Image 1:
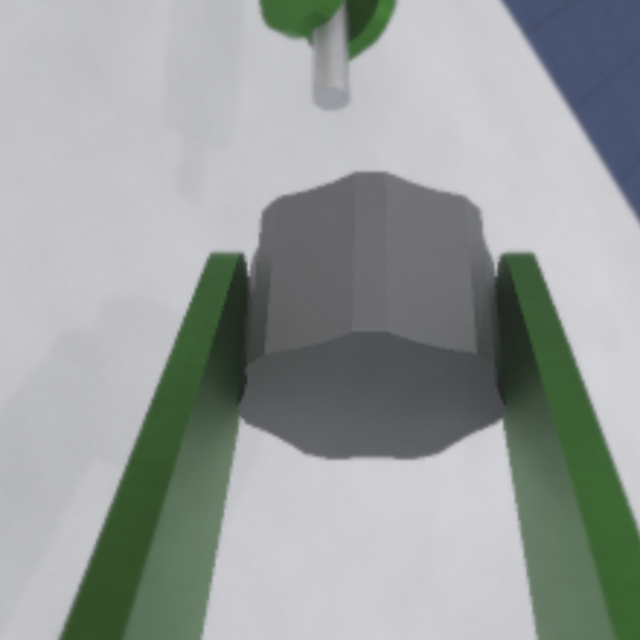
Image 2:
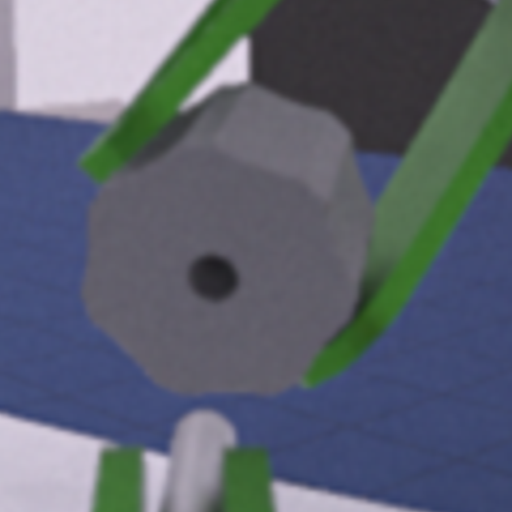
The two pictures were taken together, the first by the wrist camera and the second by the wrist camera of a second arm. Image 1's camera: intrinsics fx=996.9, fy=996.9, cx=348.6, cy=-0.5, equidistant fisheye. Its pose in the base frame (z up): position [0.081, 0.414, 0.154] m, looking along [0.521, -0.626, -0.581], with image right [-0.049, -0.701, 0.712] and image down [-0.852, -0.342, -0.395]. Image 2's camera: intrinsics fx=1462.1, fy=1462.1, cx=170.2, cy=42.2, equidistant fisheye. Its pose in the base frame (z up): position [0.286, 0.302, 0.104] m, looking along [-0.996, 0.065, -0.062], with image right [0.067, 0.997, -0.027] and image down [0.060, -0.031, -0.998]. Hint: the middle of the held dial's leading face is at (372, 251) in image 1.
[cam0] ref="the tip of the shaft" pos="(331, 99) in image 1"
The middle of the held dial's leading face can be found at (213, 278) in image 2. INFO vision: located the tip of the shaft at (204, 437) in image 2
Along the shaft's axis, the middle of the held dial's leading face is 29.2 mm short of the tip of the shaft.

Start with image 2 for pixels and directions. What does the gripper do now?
Swing the held dial's back end 7 degrees left and 5 degrees farther from the camera, pivoting on its leading end. Shift the held dial 2.3 mm right and 5.4 mm farther from the camera. Then guide it straight on.
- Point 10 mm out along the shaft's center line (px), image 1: (332, 151)
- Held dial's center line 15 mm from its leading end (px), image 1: (371, 344)
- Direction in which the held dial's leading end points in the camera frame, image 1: [0.02, -0.62, 0.79]
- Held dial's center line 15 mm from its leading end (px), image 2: (237, 229)
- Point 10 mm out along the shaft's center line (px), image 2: (212, 394)
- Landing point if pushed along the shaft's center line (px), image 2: (190, 386)
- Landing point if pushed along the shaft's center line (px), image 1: (363, 85)
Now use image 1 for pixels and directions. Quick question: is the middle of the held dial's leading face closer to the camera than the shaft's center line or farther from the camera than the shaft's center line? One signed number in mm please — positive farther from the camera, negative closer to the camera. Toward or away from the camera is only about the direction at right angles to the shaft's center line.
-3.0
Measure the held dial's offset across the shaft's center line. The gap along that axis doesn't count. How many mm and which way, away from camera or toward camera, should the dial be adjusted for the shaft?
3.0 mm away from the camera.
